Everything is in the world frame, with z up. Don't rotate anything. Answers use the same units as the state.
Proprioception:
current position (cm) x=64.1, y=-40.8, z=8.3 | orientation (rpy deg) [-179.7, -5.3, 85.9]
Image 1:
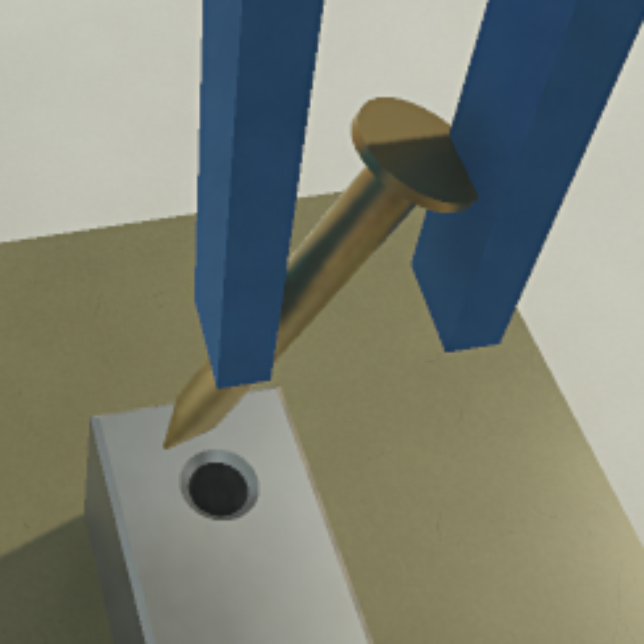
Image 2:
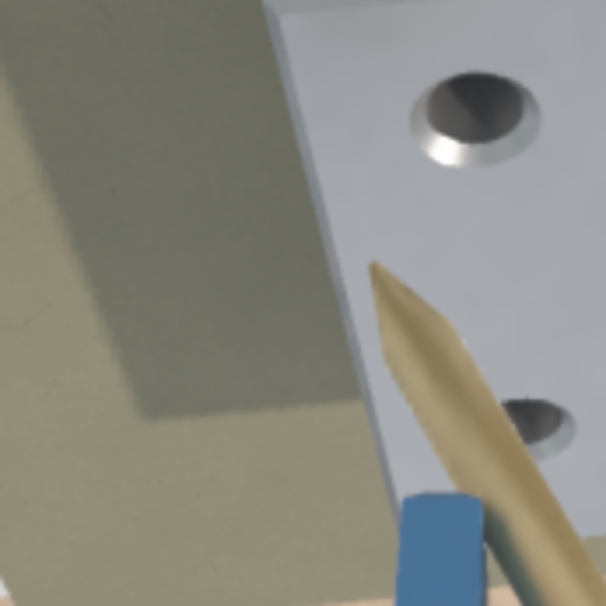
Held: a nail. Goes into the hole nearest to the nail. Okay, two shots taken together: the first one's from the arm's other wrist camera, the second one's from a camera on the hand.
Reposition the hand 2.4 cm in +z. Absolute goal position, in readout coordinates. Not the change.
x=64.1, y=-40.8, z=10.7
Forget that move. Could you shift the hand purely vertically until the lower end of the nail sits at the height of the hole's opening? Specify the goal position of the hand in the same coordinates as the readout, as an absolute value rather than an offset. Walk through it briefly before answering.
Now at x=64.1, y=-40.8, z=8.3
Move by x=0.0, y=0.0, z=-1.2
x: 64.1 + 0.0 = 64.1
y: -40.8 + 0.0 = -40.8
z: 8.3 - 1.2 = 7.1
Answer: x=64.1, y=-40.8, z=7.1
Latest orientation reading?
[-179.7, -5.3, 85.9]
